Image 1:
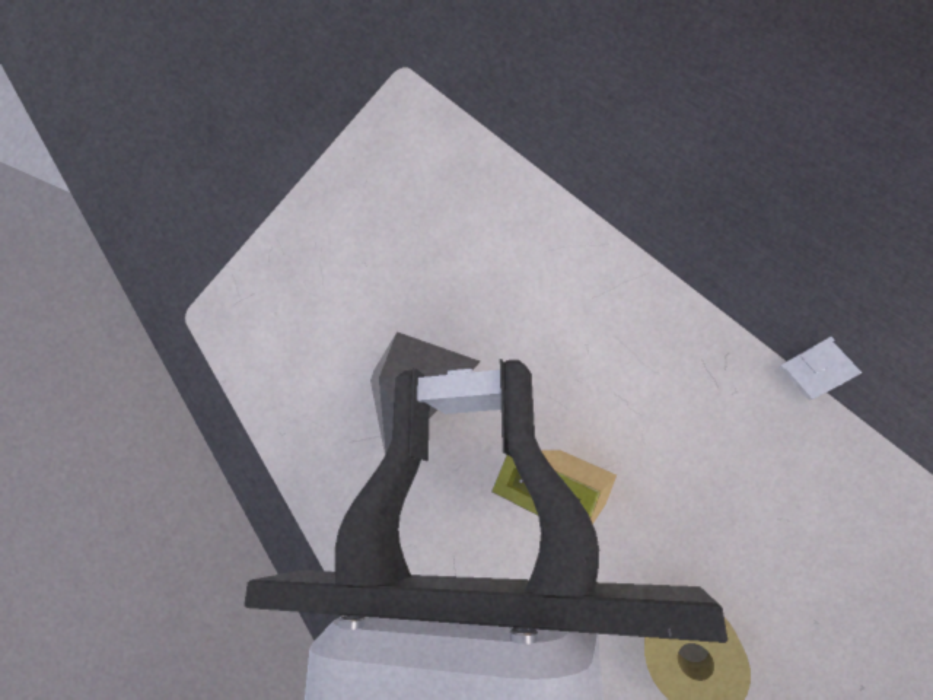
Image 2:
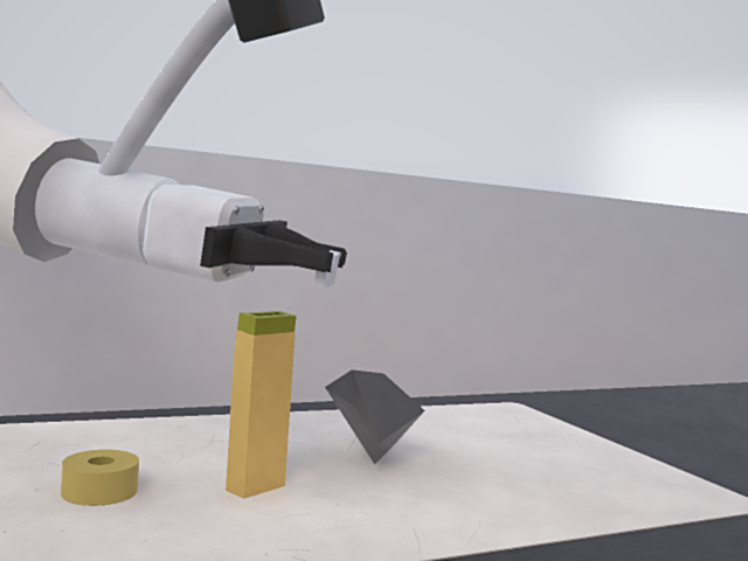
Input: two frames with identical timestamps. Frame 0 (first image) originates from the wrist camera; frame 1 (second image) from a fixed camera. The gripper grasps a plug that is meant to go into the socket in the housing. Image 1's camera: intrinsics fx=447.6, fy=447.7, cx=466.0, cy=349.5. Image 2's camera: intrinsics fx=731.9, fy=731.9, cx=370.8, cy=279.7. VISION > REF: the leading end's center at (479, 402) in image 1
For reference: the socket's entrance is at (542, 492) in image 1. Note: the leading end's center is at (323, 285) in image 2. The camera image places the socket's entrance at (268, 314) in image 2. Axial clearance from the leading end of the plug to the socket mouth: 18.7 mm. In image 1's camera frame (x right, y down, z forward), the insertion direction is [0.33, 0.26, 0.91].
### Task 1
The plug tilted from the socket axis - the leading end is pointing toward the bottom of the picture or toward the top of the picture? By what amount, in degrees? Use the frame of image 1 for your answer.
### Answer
Down, 4.6 deg
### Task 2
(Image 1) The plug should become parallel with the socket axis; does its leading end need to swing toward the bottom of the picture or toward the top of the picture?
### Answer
Up
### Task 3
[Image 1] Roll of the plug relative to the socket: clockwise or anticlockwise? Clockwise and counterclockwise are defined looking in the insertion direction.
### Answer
Anticlockwise
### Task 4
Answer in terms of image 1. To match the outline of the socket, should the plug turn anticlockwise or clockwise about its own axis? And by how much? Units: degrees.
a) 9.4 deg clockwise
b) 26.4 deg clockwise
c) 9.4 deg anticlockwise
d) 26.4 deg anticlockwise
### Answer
b
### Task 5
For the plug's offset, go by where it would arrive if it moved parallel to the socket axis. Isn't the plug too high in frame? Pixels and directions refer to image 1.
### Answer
Yes
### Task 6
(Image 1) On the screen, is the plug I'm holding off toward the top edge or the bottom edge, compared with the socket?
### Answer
top
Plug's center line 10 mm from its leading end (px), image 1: (468, 393)
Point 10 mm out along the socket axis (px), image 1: (536, 493)
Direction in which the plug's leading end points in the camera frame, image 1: [0.32, 0.34, 0.88]
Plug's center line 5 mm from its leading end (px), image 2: (325, 276)
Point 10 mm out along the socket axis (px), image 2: (270, 295)
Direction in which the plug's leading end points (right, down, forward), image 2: [-0.20, 0.97, 0.15]
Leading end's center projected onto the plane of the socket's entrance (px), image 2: (319, 318)
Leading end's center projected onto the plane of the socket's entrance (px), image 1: (497, 411)
